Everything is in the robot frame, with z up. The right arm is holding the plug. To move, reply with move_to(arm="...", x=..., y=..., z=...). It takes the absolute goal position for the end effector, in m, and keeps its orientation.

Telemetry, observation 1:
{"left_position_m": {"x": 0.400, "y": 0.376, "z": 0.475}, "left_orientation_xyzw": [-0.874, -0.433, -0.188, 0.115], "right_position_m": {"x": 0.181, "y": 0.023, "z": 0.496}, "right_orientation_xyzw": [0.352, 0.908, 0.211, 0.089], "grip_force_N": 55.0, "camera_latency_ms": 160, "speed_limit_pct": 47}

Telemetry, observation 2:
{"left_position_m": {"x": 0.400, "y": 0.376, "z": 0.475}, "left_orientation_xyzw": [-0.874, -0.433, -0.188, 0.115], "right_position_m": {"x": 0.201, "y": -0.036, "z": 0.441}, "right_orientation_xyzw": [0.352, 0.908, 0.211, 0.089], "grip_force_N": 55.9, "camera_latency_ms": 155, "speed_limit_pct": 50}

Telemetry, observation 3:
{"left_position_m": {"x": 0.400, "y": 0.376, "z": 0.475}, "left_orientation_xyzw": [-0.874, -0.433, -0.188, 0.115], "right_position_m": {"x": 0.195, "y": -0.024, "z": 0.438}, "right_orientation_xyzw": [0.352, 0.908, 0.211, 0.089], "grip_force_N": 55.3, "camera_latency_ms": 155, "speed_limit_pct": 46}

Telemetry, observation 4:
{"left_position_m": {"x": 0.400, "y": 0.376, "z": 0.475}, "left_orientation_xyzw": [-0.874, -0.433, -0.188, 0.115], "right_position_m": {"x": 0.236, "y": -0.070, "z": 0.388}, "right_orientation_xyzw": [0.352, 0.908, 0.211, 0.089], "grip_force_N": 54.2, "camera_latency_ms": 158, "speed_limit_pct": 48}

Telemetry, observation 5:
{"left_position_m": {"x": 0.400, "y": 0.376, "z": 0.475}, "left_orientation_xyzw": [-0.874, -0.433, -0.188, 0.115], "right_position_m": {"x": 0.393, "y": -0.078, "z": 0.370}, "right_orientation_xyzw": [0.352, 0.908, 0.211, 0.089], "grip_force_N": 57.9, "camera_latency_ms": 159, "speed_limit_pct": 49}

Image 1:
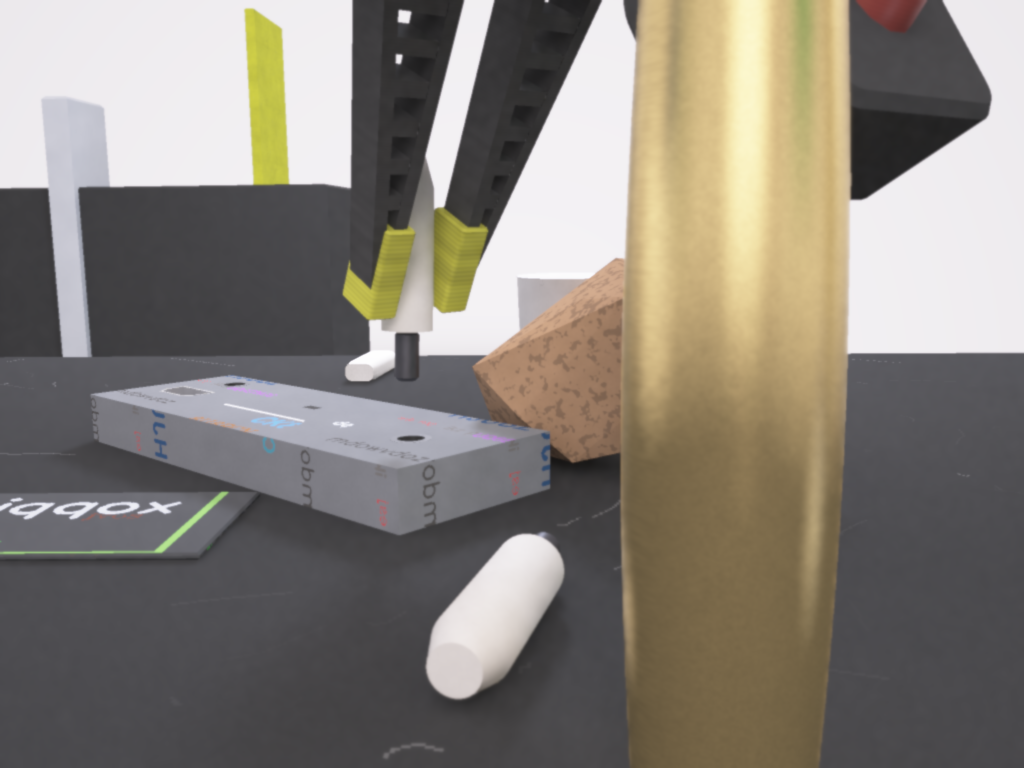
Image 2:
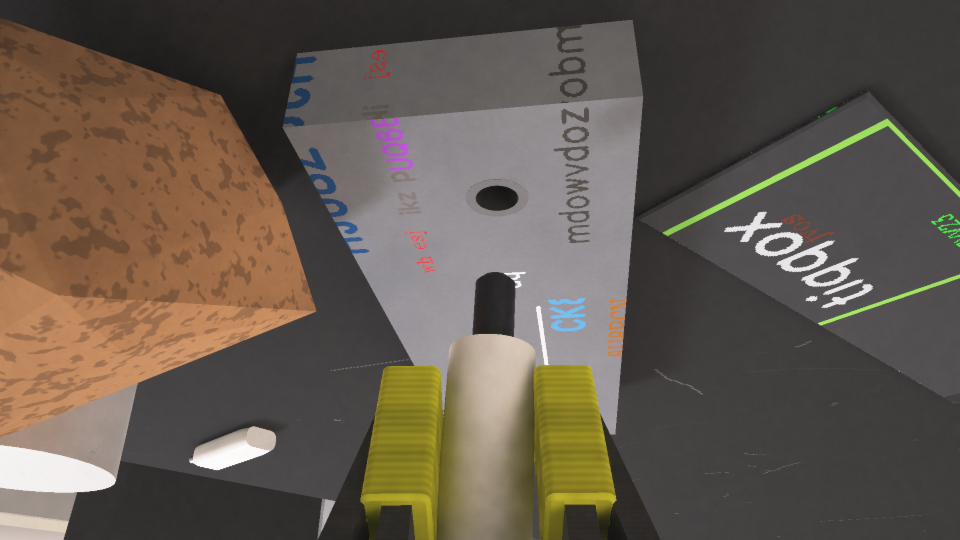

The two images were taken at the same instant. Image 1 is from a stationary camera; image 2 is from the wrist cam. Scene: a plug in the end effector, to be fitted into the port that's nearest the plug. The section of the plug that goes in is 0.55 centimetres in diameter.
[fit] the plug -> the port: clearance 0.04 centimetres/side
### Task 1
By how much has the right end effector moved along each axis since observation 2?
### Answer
{"x": 0.192, "y": -0.042, "z": -0.071}

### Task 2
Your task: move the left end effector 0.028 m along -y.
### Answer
move_to(arm="left", x=0.400, y=0.348, z=0.475)
